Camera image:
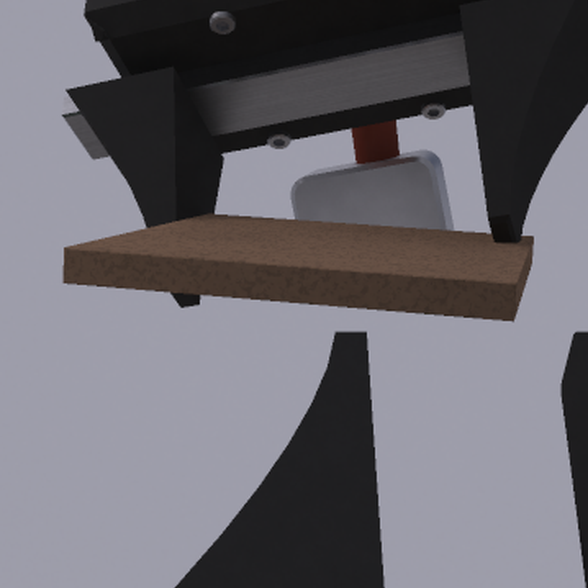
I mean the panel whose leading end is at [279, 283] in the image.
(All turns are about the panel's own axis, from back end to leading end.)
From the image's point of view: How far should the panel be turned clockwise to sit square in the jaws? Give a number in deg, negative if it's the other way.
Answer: -14
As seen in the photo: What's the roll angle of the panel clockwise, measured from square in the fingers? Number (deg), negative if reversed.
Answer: 14
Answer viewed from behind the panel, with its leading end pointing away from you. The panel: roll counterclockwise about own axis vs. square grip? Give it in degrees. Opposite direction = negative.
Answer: 14
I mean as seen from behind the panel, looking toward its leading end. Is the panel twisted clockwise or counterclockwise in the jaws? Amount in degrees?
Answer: Counterclockwise, 14°
